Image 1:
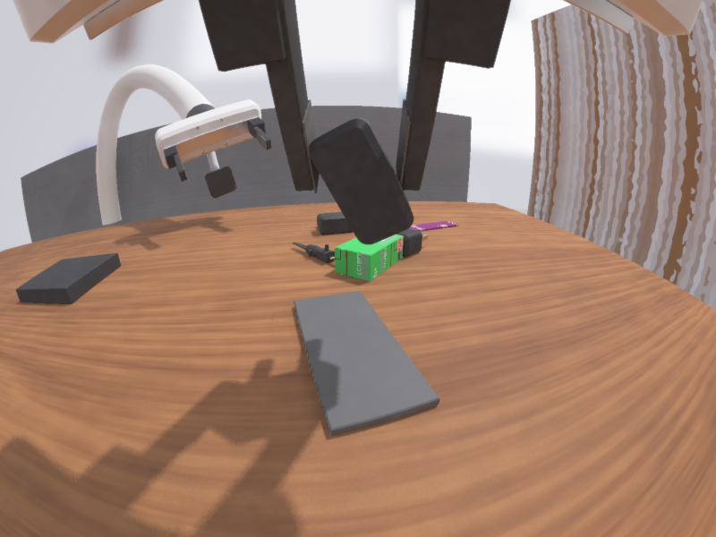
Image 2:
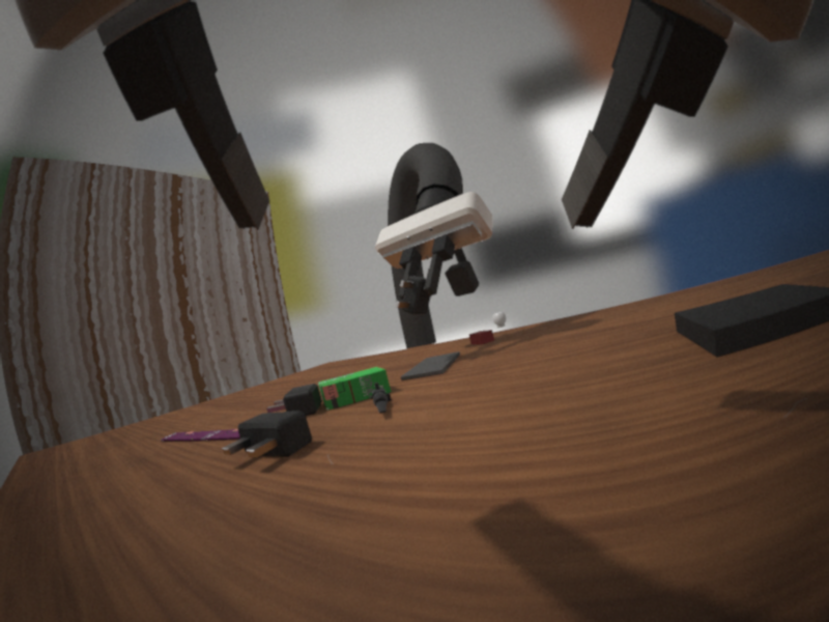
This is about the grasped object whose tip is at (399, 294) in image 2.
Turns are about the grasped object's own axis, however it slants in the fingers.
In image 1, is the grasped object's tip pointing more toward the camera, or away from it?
away
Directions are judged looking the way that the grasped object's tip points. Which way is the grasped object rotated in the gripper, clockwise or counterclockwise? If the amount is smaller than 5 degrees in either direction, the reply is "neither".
counterclockwise
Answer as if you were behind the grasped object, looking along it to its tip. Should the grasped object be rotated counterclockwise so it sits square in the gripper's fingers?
no
